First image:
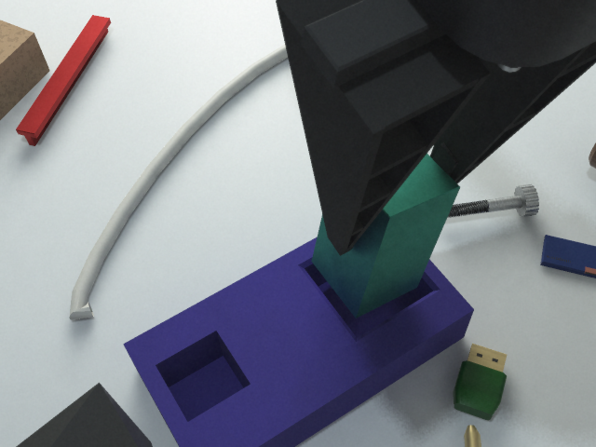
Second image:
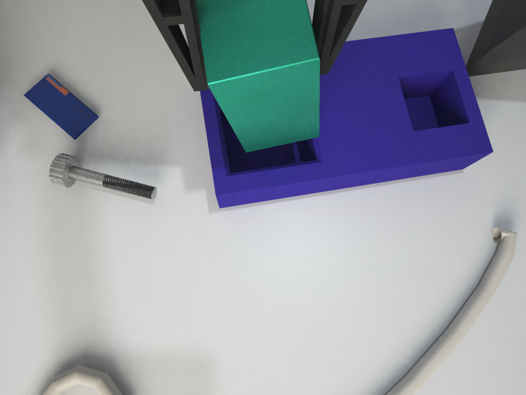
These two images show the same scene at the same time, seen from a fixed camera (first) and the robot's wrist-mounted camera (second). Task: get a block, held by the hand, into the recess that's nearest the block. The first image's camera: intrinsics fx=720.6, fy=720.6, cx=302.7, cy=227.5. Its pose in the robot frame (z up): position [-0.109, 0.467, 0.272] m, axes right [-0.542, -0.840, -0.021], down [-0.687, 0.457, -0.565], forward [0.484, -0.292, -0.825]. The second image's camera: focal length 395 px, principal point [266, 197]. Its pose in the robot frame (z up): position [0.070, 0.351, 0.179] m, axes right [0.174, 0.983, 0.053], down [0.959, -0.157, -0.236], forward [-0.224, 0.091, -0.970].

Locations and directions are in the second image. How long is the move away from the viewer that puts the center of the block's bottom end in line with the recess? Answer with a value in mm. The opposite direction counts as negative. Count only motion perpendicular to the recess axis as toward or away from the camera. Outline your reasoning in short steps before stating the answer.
The second image: tip at [275, 111], recess at [266, 123]
The first image: tip at [364, 274], recess at [368, 277]
Let g be the gap along the axis, d the offset away from the second image's camera, and s the offset to the right in the second image
s ≈ 3.0 mm
In the second image it looks 5.6 mm out along the axis: 0.41 g + 0.91 d - 0.02 s = 5.6
In the first image it looks 0.8 mm out along the axis: 0.51 g - 0.79 d - 0.34 s = 0.8
Solving: g = 7.8 mm, d = 2.7 mm
Final answer: -2.7
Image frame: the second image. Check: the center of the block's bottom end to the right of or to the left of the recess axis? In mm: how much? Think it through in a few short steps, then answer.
Tip at [275, 111], recess at [266, 123]
Gap along the axis ≈ 7.7 mm
Pushed straight in, it lands at [274, 119]
Its miss has a component of 7.1 px to the right
Scale that way ≈ 2.37 px/mm
Offset = 7.1 / 2.37 = 3.0 mm
Final answer: Right, 3.0 mm
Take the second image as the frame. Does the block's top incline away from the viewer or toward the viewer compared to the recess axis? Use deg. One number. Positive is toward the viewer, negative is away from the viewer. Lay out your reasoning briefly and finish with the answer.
Tip at [275, 111]
50 mm back along its center line: [257, 37]
If it were straight, that would be at [288, 31]
The difference has a component of 9.1 px toward the viewer
At about 3.1 px/mm, that's 9.1 / 3.1 = 2.9 mm
Its top leans asin(2.9 / 50) = 3° that way, so its tip points away from the viewer
Final answer: 3
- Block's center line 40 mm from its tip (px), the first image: [386, 205]
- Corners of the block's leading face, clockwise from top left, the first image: [311, 261], [371, 234], [417, 287], [355, 318]
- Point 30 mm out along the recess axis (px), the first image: [372, 235]
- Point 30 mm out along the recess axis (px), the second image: [271, 87]
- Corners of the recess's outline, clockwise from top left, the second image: [216, 90], [300, 79], [317, 158], [229, 171]
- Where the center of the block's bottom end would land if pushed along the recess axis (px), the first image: [363, 284]
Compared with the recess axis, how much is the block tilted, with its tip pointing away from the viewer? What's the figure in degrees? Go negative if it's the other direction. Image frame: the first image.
-7
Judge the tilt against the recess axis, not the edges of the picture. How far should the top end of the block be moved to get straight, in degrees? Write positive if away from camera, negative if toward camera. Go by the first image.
-7°
